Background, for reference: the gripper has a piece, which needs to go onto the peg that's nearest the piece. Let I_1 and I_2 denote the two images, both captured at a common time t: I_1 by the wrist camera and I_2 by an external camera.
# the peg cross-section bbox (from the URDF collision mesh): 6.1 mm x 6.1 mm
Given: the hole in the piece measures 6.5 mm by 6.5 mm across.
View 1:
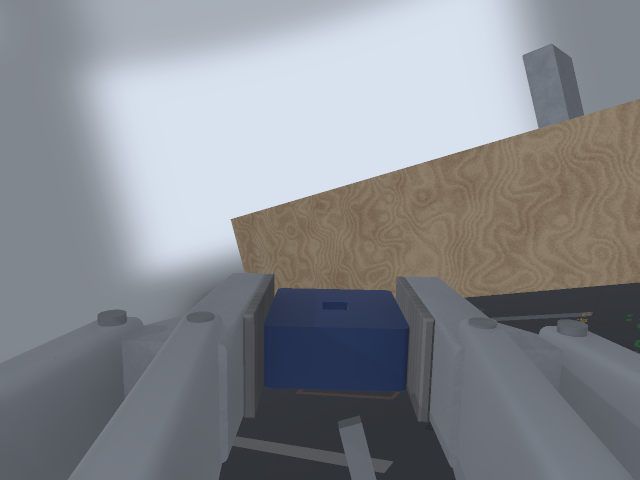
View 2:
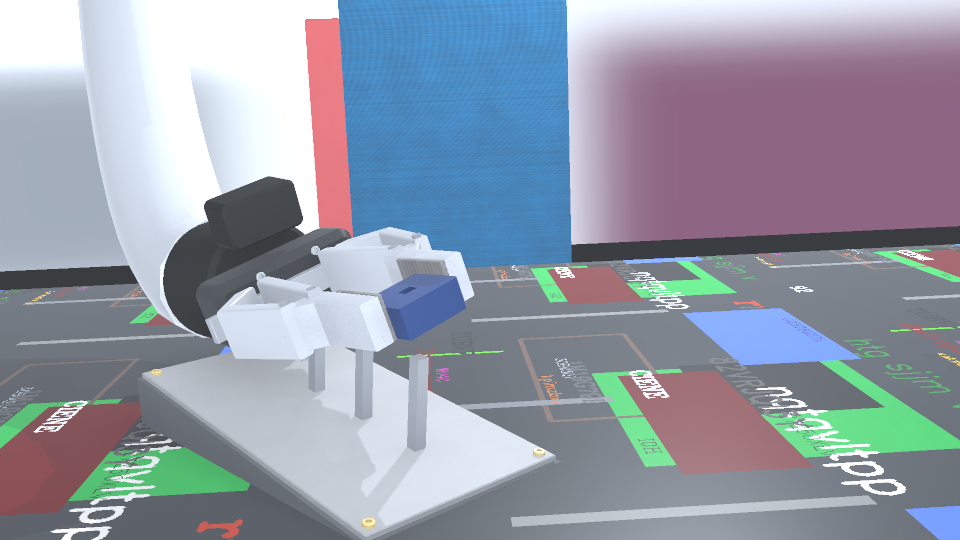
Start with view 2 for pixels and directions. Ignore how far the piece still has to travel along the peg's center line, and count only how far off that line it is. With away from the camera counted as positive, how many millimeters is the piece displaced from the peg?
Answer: 1.0 mm

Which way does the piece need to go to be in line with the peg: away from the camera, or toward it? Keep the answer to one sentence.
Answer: It needs to go toward the camera.

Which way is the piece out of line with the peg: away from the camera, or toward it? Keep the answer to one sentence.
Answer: It is out of line away from the camera.

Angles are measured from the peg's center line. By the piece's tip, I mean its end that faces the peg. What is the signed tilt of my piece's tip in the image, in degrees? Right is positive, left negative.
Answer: 20.2°

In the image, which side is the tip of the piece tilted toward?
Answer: Right

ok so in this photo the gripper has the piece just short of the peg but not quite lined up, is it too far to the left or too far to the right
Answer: too far to the left

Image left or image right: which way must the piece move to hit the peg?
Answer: Image right

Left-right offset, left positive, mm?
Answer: 0.9 mm
